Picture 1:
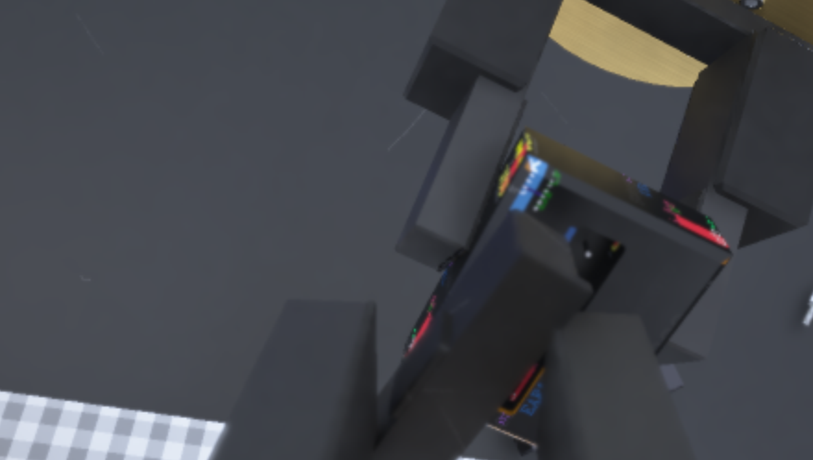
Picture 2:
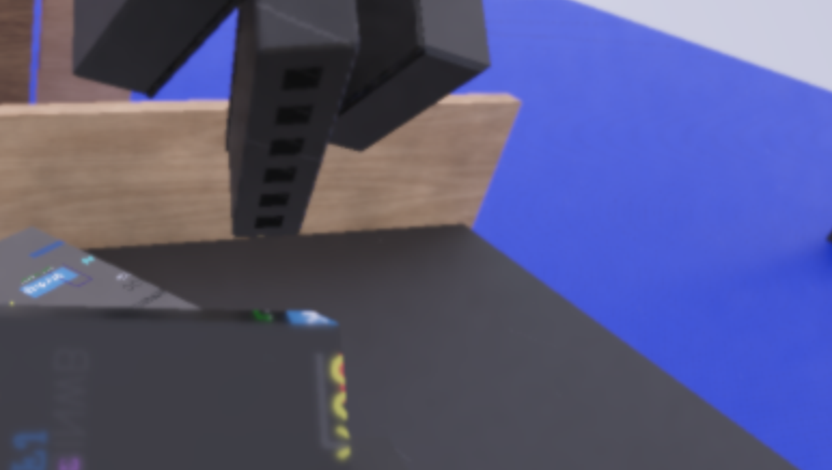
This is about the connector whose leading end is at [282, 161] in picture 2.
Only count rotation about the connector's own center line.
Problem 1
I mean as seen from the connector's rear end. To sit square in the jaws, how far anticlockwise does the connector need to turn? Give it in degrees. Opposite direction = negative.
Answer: +30
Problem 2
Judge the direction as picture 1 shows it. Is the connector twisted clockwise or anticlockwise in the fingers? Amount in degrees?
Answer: 30° clockwise
